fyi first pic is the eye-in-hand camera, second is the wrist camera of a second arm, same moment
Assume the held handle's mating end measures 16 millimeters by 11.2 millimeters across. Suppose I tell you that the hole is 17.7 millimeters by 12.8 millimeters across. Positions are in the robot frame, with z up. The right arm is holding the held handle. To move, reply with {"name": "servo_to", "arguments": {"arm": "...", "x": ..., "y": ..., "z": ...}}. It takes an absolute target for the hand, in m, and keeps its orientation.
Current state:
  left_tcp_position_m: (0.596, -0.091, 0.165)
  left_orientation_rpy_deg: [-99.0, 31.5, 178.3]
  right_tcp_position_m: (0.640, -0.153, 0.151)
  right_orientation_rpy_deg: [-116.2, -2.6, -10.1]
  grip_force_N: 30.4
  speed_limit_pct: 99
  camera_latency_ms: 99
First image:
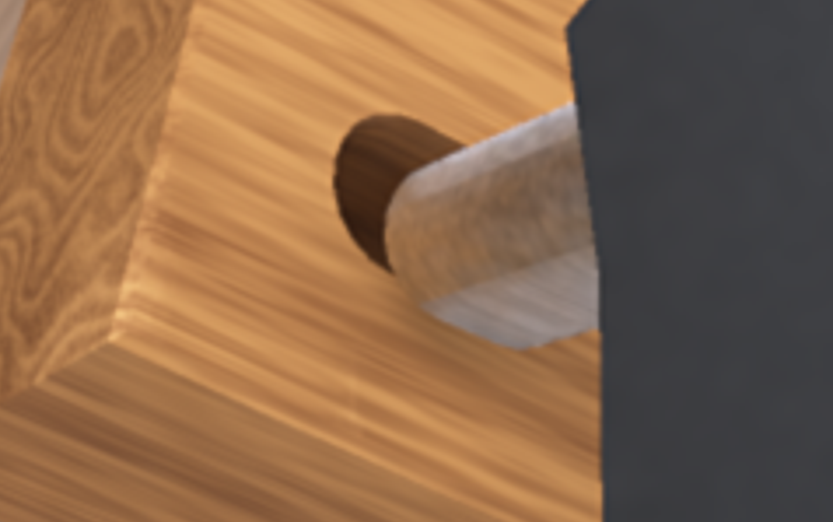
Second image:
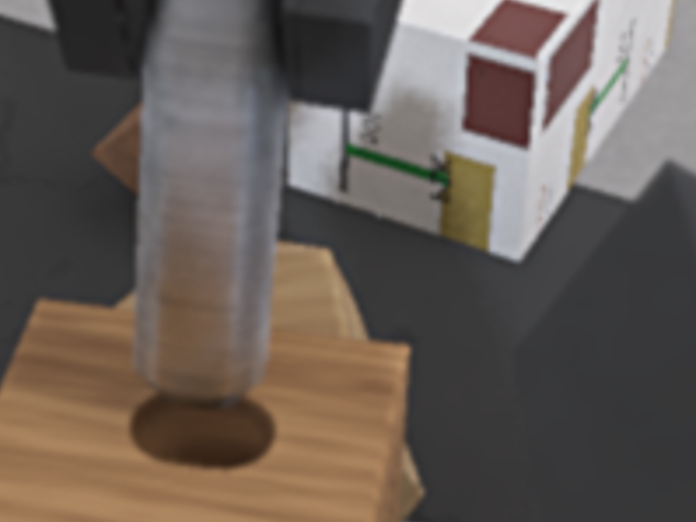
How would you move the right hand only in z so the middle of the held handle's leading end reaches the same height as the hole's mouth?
{"name": "servo_to", "arguments": {"arm": "right", "x": 0.640, "y": -0.153, "z": 0.149}}
